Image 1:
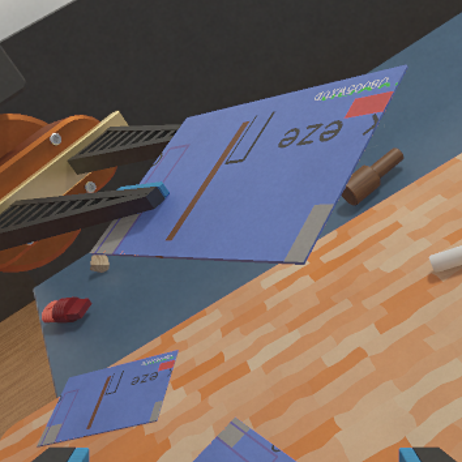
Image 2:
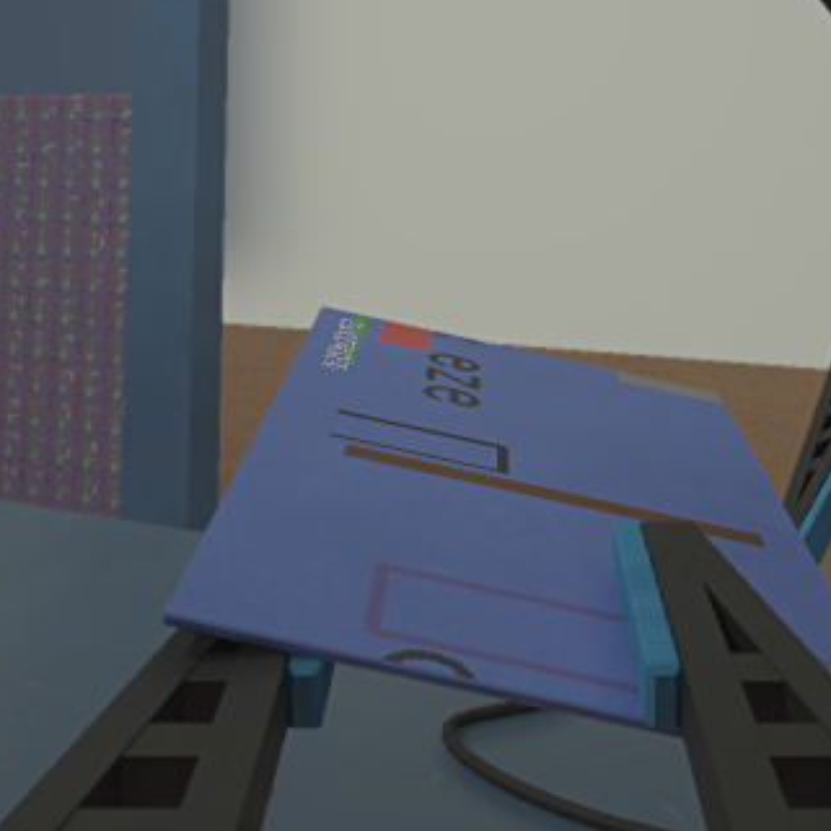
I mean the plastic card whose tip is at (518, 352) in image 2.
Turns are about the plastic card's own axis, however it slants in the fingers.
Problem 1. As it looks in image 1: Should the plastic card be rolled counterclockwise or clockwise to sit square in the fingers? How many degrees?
clockwise, 12.4 degrees
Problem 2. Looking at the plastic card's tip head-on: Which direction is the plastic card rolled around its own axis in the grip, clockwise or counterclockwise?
counterclockwise
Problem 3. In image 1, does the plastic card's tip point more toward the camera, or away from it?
toward
